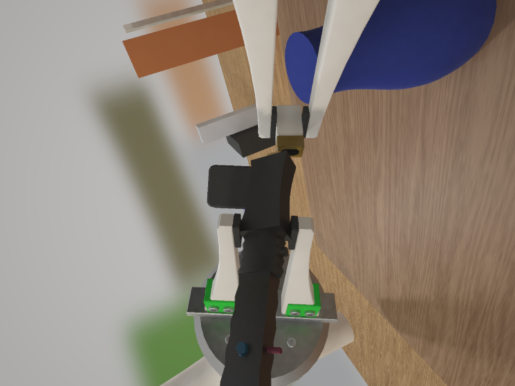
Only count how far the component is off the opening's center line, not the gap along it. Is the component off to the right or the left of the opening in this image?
The left
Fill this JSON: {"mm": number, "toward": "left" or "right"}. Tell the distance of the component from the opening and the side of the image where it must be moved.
{"mm": 6.6, "toward": "right"}
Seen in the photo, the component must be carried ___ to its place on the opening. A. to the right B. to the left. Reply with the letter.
A
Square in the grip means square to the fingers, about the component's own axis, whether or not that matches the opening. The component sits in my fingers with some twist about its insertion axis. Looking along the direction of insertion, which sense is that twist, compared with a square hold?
Counterclockwise
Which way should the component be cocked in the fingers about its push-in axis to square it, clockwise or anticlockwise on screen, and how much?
clockwise, 28.0°
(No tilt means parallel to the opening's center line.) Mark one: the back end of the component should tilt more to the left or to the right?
right
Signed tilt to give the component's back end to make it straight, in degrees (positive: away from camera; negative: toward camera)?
+11.3°
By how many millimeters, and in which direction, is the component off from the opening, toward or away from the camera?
1.2 mm toward the camera
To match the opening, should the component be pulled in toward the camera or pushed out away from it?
Pushed out
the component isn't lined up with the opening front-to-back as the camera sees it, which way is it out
forward, toward the camera
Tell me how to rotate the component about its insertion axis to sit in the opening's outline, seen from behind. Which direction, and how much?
Clockwise, 28.6 degrees
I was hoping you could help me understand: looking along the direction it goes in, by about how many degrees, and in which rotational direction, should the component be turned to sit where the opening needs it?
28.6° clockwise
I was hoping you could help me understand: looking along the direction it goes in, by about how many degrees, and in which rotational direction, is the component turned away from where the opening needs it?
28.6° counterclockwise
